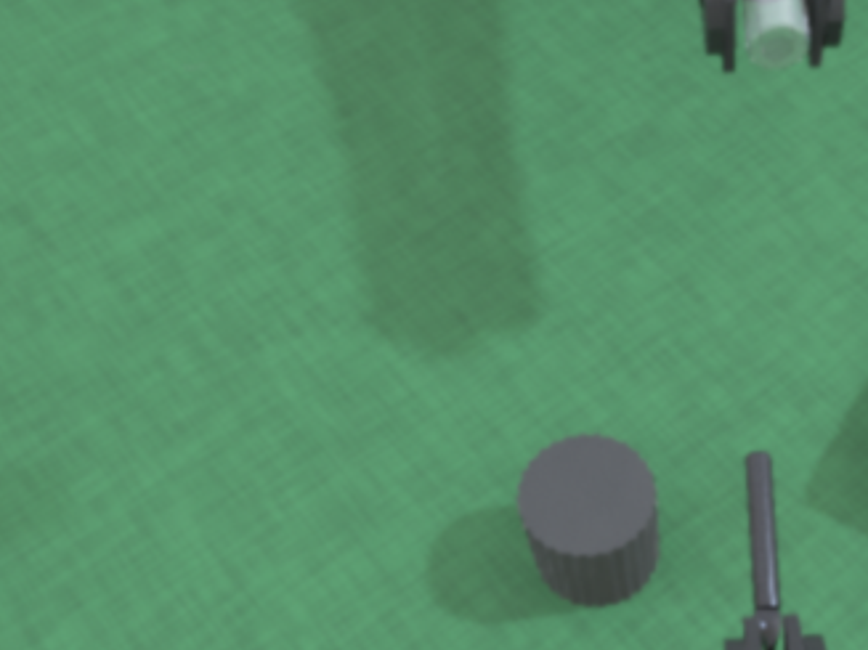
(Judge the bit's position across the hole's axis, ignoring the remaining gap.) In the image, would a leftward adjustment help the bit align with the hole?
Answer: No

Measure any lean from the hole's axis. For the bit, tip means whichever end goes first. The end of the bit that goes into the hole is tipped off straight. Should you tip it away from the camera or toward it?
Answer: toward

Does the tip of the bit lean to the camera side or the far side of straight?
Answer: It leans to the far side, by 3°.

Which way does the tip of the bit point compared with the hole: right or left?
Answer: Right

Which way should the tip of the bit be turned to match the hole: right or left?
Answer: Left
